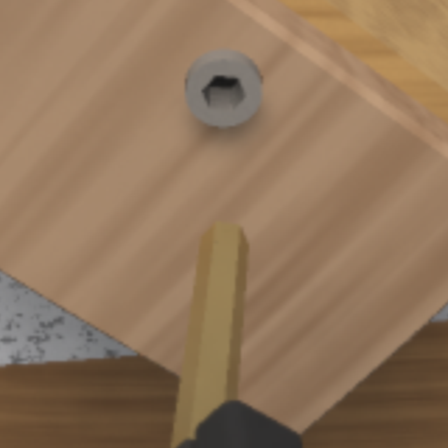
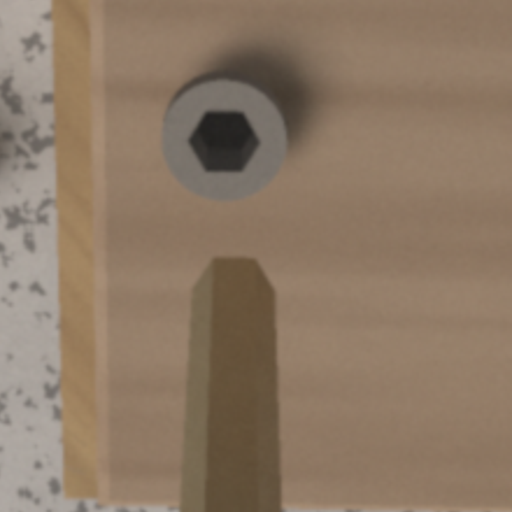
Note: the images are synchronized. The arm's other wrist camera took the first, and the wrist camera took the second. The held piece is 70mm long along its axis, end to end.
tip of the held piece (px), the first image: (225, 239)
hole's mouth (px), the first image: (223, 93)
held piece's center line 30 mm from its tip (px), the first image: (209, 386)
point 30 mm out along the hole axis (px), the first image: (228, 202)
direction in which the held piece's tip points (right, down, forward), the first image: [0.08, -0.32, 0.94]
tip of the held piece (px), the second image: (233, 287)
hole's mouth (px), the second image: (224, 141)
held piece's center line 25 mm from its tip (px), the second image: (231, 471)
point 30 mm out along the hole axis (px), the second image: (218, 256)
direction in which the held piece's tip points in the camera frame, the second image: [-0.04, -0.50, 0.86]
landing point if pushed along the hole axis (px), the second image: (237, 140)
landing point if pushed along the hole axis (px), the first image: (219, 100)
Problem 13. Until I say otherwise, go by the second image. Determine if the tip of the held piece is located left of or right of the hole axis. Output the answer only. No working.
right
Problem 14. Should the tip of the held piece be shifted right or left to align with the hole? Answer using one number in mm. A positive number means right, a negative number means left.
-1
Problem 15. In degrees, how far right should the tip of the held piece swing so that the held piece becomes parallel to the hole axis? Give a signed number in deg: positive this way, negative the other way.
0
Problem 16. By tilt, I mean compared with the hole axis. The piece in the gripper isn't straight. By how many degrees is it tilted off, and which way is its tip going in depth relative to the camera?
5°, tip toward the camera
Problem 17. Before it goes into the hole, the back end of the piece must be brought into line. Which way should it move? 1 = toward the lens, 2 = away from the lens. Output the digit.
1
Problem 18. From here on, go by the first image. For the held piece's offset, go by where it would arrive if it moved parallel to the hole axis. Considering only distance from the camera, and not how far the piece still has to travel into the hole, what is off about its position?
It is too far from the camera
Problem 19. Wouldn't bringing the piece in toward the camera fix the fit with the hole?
Yes
